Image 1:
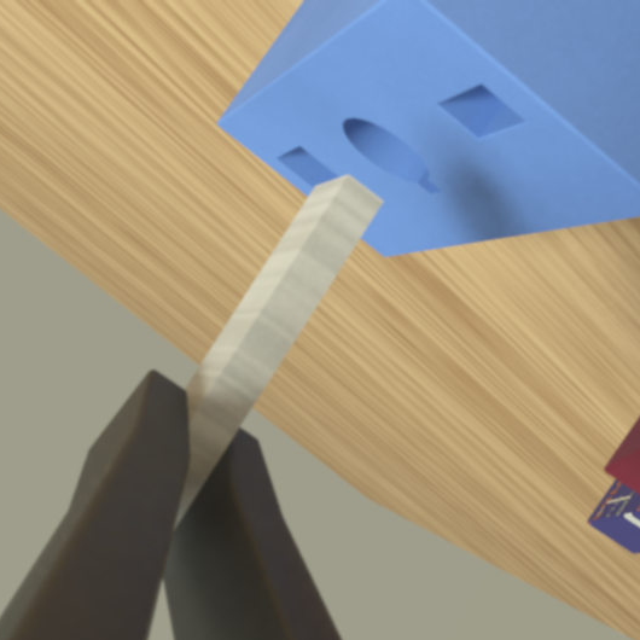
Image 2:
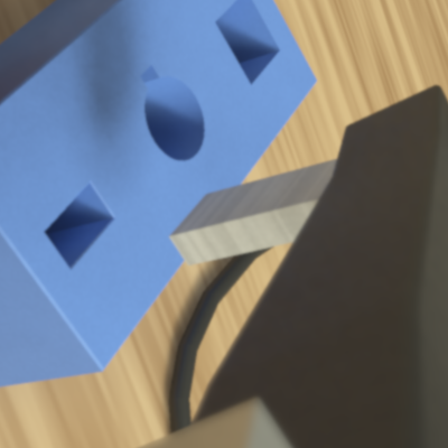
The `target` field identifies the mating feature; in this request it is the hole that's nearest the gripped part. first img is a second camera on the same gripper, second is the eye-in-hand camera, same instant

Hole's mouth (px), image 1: [479, 113]
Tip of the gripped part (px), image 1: [348, 193]
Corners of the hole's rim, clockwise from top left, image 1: [436, 105], [481, 85], [526, 122], [477, 139]
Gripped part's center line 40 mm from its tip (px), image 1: [204, 418]
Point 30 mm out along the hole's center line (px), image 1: [364, 278]
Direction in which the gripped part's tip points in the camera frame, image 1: [0.54, -0.84, 0.05]
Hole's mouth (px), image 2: [80, 224]
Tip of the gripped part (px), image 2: [197, 228]
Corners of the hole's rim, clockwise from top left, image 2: [90, 182], [114, 217], [70, 267], [44, 231]
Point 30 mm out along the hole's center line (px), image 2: [205, 193]
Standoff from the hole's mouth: 20.4 mm
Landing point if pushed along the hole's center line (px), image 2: [115, 247]
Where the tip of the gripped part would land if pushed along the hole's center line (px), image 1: [426, 82]
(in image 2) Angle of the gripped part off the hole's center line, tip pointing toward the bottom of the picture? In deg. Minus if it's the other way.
1.0
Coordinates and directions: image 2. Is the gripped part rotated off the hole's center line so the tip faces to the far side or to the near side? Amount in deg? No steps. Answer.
Far side, 2.5°
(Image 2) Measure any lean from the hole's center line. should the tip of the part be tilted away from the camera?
no
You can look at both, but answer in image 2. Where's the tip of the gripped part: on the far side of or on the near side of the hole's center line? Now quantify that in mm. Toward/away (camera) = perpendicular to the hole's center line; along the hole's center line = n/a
Far side, 7.3 mm
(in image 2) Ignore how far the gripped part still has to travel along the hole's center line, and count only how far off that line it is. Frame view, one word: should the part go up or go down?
up
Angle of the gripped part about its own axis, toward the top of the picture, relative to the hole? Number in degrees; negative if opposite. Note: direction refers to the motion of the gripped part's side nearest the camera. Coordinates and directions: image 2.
1.8
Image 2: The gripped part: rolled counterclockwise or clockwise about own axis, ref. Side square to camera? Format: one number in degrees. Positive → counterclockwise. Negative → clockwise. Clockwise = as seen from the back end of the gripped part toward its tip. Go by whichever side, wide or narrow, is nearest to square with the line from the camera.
26.7
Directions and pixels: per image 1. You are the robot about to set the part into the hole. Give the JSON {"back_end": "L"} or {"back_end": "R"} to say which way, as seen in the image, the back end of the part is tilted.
{"back_end": "R"}
